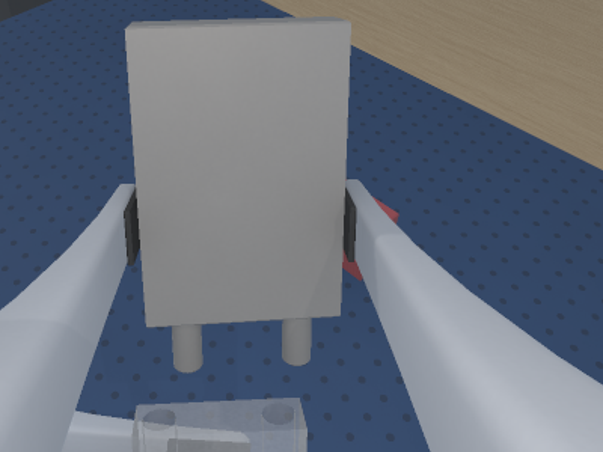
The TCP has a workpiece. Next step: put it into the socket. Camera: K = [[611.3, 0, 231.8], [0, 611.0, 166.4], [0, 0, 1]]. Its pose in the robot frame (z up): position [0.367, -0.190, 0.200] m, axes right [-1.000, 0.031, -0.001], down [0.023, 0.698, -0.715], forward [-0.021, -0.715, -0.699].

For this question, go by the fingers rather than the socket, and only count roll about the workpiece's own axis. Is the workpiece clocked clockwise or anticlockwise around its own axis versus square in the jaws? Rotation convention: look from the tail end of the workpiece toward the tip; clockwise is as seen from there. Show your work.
Across its tip, its midline runs from x=174, y=366 to x=309, y=358
Square in the fingers, that would run from x=174, y=363 to x=310, y=361
So it's rolled about 5° anticlockwise
Answer: anticlockwise
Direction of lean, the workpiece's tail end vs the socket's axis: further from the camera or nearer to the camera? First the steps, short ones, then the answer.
If it were straight, the workpiece would be seen about 57° from end-on
It's seen about 55° from end-on
Its tail end leans 57 - 55 = 2° nearer to the camera, so its tip points further from the camera
Answer: nearer
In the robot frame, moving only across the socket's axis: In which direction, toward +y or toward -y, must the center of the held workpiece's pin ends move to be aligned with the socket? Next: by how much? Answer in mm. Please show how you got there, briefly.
Move to the right ≈ -4.9 mm, along [-1.00, 0.01, 0.01]
Move further from the camera ≈ -13.1 mm, along [-0.01, -0.87, -0.49]
y: -4.9 × 0.01 + -13.1 × -0.87 = 11.3 mm
Answer: +y, 11.3 mm
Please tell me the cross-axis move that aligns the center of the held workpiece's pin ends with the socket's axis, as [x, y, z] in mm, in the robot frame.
[5.0, 11.4, 6.4]
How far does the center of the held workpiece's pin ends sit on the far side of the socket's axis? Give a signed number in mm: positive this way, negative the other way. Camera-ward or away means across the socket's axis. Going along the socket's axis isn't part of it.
13.1
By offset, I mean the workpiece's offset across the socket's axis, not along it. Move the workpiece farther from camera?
No
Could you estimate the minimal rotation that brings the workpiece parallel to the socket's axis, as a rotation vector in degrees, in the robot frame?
[3, 0, 0]
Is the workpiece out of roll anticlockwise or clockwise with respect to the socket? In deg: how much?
anticlockwise, 1°
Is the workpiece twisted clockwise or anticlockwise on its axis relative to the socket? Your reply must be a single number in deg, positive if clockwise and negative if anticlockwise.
-1
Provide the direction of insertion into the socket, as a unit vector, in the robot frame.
[0.00, 0.49, -0.87]
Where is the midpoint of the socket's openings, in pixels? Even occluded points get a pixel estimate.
x=219, y=416
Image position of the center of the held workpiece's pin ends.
x=242, y=362
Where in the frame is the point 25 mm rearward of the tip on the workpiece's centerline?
x=240, y=253
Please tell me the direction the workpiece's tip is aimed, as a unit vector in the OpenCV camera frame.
[0.02, 0.95, 0.30]
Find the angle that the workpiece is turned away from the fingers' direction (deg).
90°
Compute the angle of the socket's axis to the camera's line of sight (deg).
53°
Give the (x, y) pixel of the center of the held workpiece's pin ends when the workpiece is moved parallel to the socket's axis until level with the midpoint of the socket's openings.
x=242, y=375
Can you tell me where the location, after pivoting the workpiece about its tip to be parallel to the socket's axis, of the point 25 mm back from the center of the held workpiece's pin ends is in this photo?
x=240, y=250
